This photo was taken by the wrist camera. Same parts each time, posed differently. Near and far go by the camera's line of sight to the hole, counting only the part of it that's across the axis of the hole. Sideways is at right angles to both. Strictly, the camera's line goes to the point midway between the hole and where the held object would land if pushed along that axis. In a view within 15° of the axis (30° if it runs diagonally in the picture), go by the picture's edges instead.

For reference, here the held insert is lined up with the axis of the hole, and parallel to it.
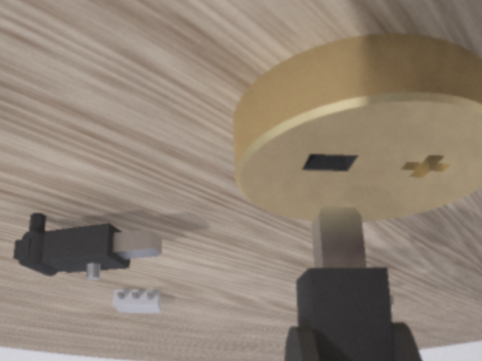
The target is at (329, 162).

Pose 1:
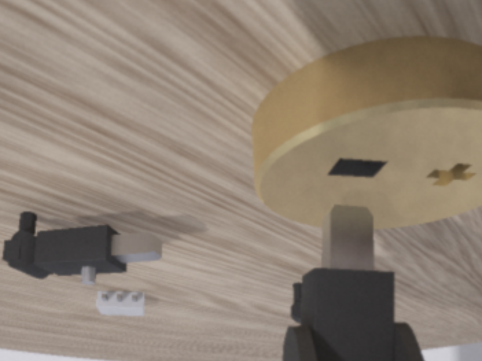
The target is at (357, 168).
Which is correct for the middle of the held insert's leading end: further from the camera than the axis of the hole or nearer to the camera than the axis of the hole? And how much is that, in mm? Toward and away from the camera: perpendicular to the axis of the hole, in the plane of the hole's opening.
2 mm further
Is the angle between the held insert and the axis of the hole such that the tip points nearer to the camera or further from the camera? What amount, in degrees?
3 deg nearer
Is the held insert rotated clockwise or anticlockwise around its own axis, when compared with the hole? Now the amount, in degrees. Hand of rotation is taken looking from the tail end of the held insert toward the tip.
4 deg anticlockwise
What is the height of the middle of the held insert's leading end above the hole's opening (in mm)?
7

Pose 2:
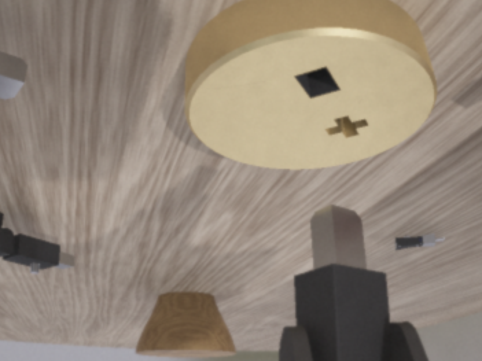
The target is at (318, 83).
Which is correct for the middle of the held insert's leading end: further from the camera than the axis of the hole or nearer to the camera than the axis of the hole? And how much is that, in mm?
0 mm
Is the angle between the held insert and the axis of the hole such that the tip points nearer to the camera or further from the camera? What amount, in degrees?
0 deg
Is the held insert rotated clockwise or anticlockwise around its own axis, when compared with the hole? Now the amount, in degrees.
27 deg anticlockwise
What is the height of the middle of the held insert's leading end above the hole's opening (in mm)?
30

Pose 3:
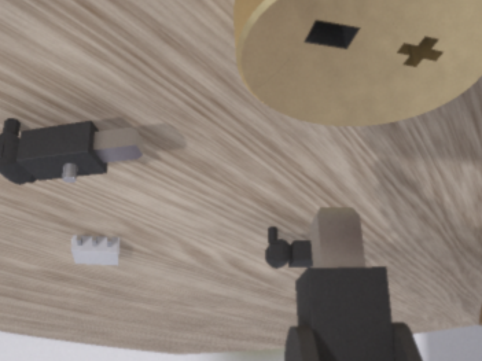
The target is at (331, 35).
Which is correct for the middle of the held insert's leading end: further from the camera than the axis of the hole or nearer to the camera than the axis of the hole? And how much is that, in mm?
9 mm further
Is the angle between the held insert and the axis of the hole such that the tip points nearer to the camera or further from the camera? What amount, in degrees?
1 deg further
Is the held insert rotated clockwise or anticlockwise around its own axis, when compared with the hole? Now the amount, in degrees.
7 deg anticlockwise
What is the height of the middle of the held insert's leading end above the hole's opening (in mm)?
35

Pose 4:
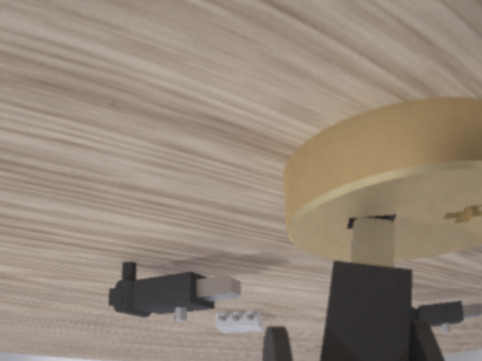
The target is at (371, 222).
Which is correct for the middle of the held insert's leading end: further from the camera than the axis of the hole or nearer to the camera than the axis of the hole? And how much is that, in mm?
2 mm nearer
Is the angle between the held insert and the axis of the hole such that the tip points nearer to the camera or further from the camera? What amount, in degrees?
18 deg further
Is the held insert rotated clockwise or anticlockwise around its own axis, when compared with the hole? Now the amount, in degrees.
1 deg clockwise
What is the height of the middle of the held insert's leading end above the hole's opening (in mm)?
1

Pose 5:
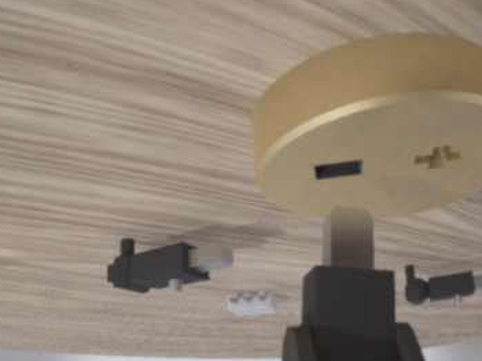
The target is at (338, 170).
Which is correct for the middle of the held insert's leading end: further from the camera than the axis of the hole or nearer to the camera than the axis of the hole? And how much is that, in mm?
4 mm nearer
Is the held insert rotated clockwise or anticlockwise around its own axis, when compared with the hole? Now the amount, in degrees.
18 deg clockwise
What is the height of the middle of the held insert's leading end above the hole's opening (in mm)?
11

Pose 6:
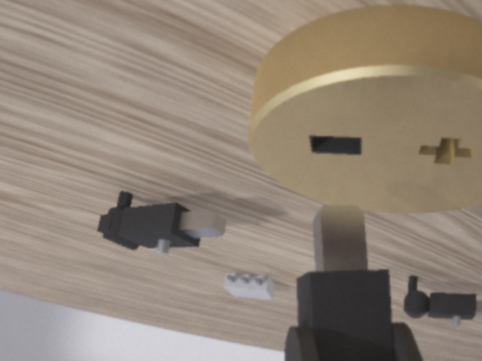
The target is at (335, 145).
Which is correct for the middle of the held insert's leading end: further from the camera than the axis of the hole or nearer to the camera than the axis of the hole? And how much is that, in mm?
2 mm further
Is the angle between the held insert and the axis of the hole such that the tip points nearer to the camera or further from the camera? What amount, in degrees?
6 deg nearer
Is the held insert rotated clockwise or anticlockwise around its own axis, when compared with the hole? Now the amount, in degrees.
18 deg clockwise
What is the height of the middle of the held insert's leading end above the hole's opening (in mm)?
12

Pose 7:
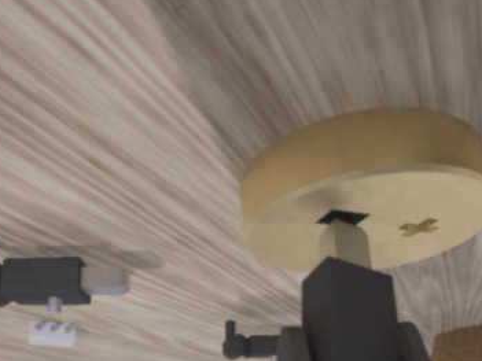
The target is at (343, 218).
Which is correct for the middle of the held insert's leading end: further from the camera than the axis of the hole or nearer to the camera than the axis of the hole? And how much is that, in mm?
1 mm nearer
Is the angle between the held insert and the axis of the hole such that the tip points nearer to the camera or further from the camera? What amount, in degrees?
18 deg further
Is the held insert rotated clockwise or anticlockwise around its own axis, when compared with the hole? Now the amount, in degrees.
2 deg clockwise
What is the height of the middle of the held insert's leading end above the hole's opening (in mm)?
3
